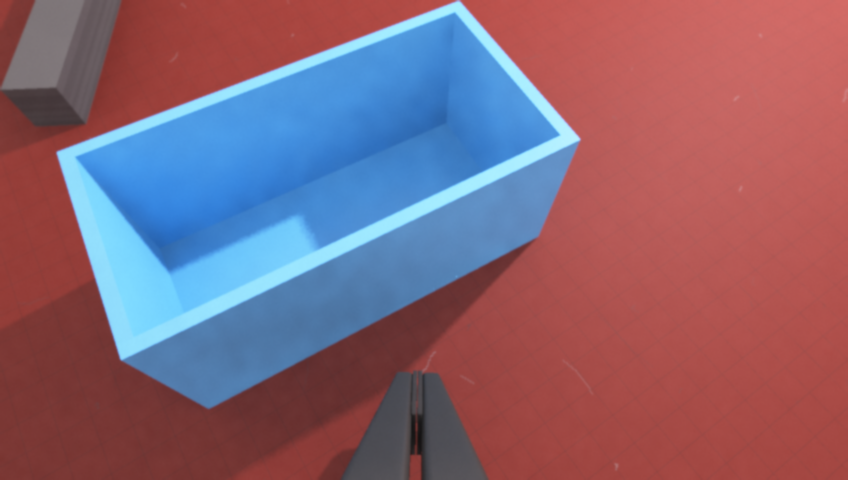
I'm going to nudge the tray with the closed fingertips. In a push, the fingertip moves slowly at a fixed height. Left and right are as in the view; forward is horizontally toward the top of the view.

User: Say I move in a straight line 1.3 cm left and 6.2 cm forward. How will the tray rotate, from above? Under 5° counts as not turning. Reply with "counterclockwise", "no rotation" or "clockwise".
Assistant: counterclockwise

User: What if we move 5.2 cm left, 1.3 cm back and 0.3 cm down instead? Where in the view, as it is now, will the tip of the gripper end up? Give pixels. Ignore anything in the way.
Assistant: [245, 436]

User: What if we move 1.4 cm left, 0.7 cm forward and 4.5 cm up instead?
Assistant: [362, 320]

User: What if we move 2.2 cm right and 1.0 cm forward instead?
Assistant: [487, 357]

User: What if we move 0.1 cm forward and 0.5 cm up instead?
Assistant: [417, 382]

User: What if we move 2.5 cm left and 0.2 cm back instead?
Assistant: [335, 397]
